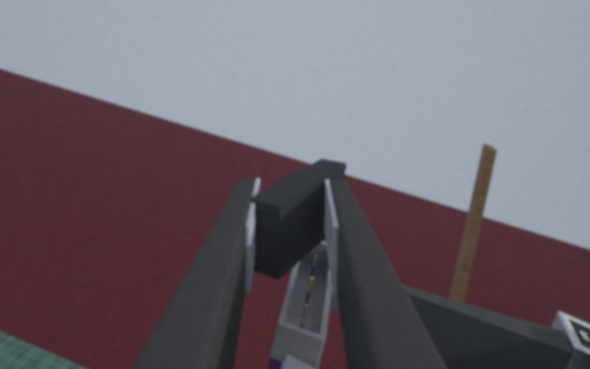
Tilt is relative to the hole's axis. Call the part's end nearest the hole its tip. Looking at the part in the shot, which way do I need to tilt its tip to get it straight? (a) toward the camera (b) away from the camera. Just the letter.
b

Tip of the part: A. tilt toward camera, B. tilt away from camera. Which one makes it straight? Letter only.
B

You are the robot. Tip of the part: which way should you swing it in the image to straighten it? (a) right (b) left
b

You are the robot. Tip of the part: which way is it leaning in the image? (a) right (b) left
a

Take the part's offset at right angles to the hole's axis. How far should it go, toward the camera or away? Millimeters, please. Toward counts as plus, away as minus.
+4 mm

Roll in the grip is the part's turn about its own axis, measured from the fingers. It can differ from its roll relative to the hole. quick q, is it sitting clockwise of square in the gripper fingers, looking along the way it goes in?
yes

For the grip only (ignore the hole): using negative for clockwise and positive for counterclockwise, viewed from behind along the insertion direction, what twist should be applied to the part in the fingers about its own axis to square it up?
30°

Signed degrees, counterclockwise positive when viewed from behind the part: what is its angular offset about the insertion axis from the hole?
-22

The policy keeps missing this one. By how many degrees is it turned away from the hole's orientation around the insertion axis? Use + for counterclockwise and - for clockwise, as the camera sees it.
-22°

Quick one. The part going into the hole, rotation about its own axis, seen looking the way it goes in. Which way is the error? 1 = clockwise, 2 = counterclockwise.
1

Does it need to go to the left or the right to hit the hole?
right
